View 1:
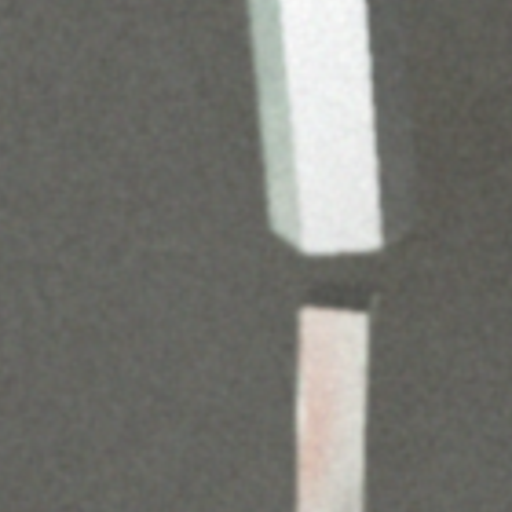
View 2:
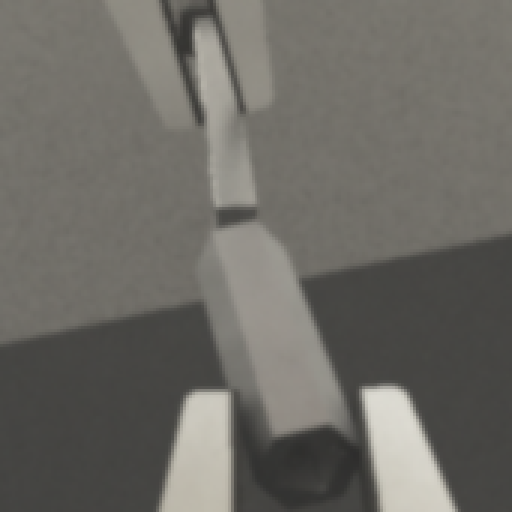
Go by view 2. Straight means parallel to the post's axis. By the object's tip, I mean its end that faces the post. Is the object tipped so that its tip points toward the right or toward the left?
Its tip points toward the left.
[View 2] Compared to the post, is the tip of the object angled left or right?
Left.
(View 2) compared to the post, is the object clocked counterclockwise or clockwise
clockwise
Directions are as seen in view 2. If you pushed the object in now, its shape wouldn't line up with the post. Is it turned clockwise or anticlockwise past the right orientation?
It's turned clockwise past it.
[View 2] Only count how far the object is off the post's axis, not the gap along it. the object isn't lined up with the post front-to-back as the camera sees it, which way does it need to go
forward, toward the camera
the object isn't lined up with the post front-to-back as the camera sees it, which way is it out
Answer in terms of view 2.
back, away from the camera
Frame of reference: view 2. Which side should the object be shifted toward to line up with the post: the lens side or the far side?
the lens side
